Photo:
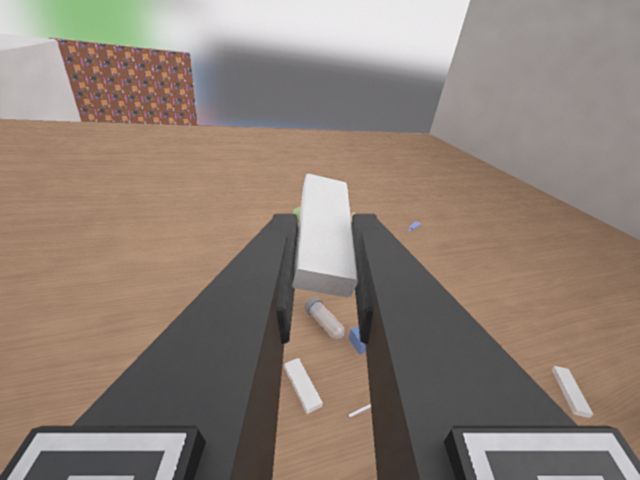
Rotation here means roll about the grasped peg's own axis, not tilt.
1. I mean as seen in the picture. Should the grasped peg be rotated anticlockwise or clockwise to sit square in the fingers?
anticlockwise
